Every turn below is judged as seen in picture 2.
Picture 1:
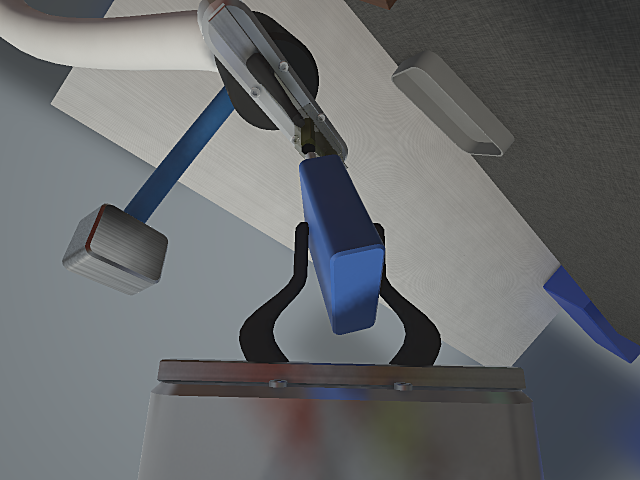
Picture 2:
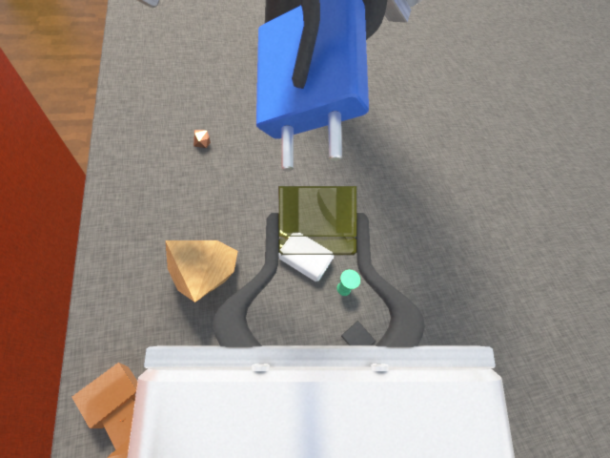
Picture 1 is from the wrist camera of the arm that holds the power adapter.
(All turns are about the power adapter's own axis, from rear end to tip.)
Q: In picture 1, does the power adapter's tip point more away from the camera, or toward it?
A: away
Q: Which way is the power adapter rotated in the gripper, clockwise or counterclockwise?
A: clockwise
